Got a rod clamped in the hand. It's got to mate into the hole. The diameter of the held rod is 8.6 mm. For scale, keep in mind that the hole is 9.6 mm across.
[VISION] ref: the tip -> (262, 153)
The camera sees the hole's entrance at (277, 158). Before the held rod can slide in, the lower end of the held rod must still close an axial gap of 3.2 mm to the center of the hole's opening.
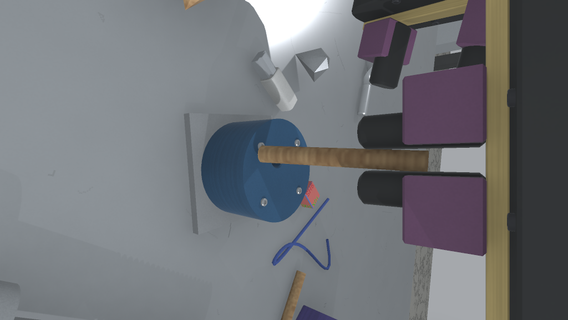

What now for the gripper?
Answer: Tilt the rod's tail end 14° toward the viewer, pivoting on its tip. Shift the rod 2.3 mm toward the bottom of the picture and 16.1 mm away from the viewer. Then push it straight in.
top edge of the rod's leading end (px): (262, 145)
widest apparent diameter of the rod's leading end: 17 px
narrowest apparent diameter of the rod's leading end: 8 px
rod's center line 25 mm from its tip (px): (307, 156)
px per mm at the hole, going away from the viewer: 1.1
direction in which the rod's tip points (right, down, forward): [-0.90, -0.05, 0.43]
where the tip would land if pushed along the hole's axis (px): (257, 153)
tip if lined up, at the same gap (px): (281, 158)
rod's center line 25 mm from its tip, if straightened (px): (301, 154)
